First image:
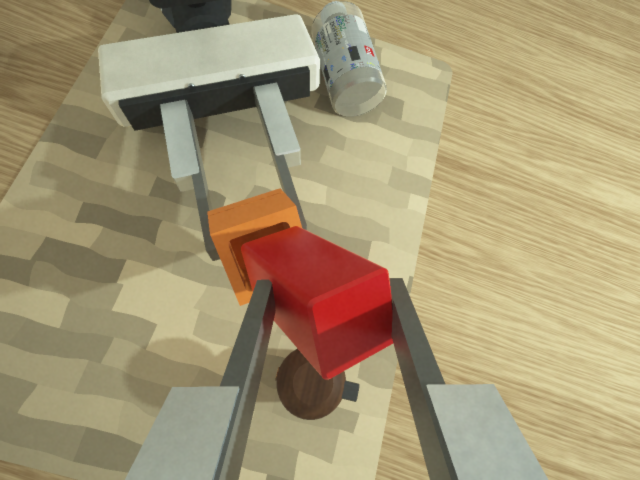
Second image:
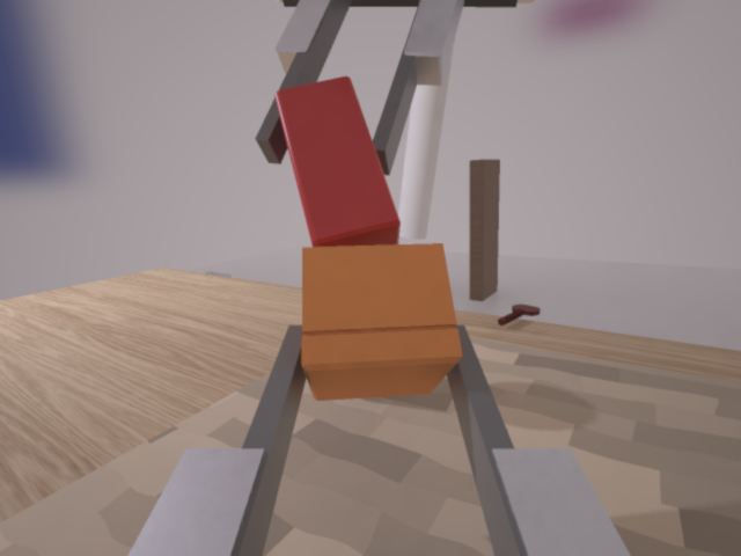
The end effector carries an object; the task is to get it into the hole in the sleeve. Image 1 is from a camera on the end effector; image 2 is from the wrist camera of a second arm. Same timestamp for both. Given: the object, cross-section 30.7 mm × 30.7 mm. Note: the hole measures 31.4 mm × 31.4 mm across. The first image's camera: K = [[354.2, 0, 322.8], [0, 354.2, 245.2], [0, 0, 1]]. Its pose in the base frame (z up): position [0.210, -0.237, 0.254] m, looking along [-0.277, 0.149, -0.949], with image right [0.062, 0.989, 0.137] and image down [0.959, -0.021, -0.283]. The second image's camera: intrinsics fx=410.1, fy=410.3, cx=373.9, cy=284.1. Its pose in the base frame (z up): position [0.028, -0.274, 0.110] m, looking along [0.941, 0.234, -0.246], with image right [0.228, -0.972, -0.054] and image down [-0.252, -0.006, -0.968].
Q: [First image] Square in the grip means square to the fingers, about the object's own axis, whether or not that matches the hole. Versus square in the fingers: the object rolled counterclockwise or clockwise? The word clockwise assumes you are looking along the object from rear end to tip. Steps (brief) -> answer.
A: Across its tip, its midline runs from (249, 273) to (302, 253)
Square in the fingers, that would run from (248, 268) to (303, 257)
So it's rolled about 10° counterclockwise
Answer: Counterclockwise

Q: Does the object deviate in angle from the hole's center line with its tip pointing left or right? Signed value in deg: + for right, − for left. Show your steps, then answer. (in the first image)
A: Tip at (277, 262)
50 mm back along its center line: (328, 302)
If it were straight, that would be at (305, 321)
The difference has a component of 28.4 px right
At about 2.74 px/mm, that's 28.4 / 2.74 = 10.4 mm
Its rear end leans asin(10.4 / 50) = 12° that way, so its tip points left
Answer: -12

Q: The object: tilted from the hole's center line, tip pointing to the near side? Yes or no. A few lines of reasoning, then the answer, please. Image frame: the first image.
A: Tip at (277, 262)
50 mm back along its center line: (328, 302)
If it were straight, that would be at (305, 321)
The difference has a component of 4.8 px to the near side
At about 2.18 px/mm, that's 4.8 / 2.18 = 2.2 mm
Its rear end leans asin(2.2 / 50) = 3° that way, so its tip points to the far side
Answer: No

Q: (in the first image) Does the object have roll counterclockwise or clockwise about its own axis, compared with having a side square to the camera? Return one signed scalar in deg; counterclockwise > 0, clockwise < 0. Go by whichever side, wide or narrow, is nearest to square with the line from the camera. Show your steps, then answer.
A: Across its tip, its midline runs from (249, 273) to (302, 253)
Square to the camera, that would run from (258, 286) to (294, 240)
So it's rolled about 35° clockwise
Answer: -35

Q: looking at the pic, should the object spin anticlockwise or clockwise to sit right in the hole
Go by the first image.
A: anticlockwise

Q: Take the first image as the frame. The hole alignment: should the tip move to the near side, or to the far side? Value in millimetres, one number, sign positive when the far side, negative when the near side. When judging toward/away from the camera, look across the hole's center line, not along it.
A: 0.0

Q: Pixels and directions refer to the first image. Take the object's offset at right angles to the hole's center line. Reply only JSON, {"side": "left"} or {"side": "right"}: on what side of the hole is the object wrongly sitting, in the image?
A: {"side": "right"}
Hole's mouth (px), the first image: (267, 257)
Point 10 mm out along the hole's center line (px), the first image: (270, 265)
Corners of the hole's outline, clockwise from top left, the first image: (226, 241), (287, 220), (303, 272), (247, 293)
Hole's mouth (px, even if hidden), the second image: (370, 277)
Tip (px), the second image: (359, 253)
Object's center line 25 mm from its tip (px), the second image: (342, 196)
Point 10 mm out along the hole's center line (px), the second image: (368, 253)
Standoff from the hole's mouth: 9.9 mm
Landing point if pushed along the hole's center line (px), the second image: (360, 277)
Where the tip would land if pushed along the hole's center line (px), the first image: (273, 254)

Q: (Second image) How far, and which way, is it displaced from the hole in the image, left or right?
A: 3.3 mm left

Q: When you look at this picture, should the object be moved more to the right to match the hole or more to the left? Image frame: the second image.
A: right

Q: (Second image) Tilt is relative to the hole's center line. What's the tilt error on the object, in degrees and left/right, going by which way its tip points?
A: 11° right
